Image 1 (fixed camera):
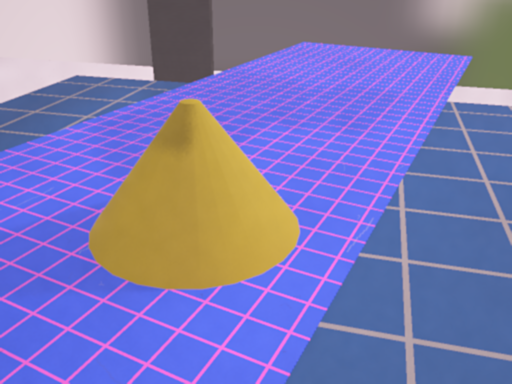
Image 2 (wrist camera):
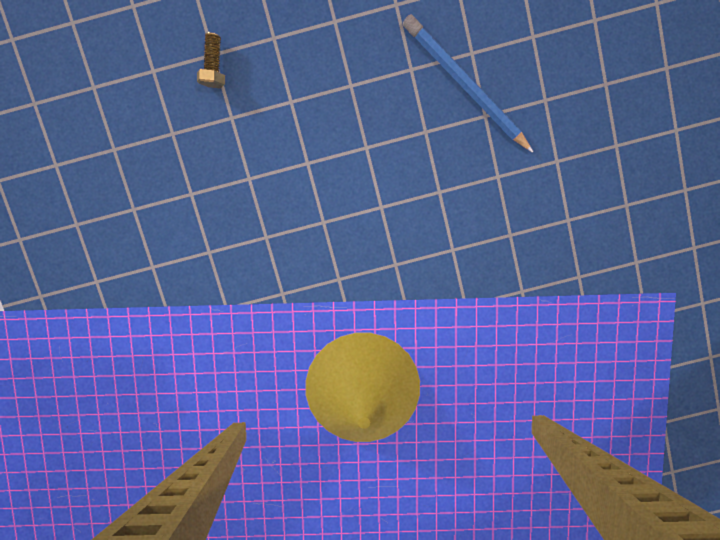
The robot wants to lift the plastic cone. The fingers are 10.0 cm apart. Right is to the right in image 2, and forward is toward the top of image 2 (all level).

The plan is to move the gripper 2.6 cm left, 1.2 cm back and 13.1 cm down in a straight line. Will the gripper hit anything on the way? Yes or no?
No
